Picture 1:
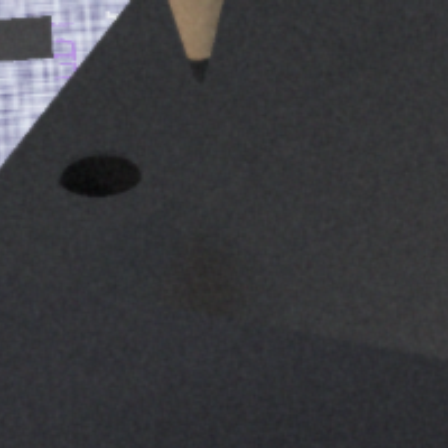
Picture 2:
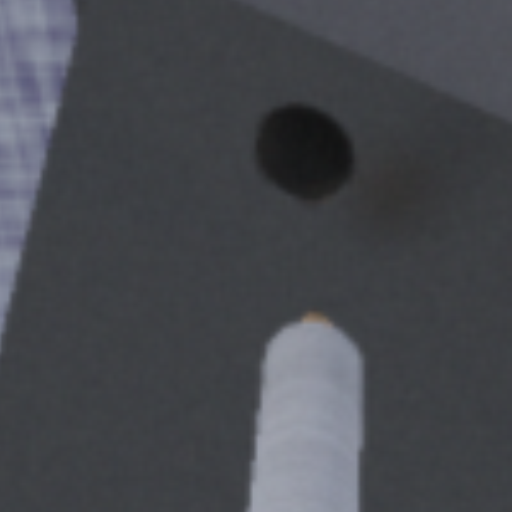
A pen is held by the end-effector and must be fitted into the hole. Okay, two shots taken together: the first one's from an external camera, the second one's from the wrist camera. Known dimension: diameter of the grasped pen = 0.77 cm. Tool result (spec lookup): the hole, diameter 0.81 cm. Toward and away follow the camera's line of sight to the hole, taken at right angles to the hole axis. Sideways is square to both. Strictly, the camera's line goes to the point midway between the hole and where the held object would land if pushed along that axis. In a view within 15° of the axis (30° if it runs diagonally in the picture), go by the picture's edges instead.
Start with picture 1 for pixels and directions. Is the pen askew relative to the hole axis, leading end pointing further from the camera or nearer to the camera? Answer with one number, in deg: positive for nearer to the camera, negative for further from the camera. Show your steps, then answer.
If it were straight, the pen would be seen about 60° from end-on
It's seen about 69° from end-on
Its tail end leans 69 - 60 = 9° further from the camera, so its leading end points nearer to the camera
So: +9
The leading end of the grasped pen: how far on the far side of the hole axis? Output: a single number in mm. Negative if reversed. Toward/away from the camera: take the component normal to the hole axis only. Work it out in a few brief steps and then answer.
Picture 1: leading end at (200, 81), hole at (100, 173)
Picture 2: leading end at (317, 313), hole at (303, 155)
Let g be the gap along the axis, d the offset away from picture 1's camera, and s the offset to the right in picture 1
s ≈ 10.3 mm
In picture 1 it looks 8.4 mm out along the axis: 0.85 g + 0.53 d - 0.01 s = 8.4
In picture 2 it looks 7.1 mm across the axis (right is positive): 0.84 d + 0.54 s = 7.1
Solving: g = 8.9 mm, d = 1.8 mm
So: +1.8
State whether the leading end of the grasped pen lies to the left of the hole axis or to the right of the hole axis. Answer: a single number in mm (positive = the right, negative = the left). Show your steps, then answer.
Leading end at (200, 81), hole at (100, 173)
Gap along the axis ≈ 8.9 mm
Pushed straight in, it lands at (202, 158)
Its miss has a component of 102.5 px to the right
Scale that way ≈ 9.93 px/mm
Offset = 102.5 / 9.93 = 10.3 mm
So: +10.3
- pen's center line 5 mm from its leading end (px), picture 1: (197, 33)
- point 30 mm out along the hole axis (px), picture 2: (223, 297)
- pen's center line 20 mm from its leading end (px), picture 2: (310, 415)
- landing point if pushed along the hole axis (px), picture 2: (337, 272)
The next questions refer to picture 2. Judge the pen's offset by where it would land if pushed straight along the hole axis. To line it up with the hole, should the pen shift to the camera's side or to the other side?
the camera's side
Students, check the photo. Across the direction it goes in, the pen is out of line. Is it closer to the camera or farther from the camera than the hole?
Farther
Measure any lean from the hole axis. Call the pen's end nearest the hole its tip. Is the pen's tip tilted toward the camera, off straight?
No.
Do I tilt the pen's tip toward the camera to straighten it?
Yes.
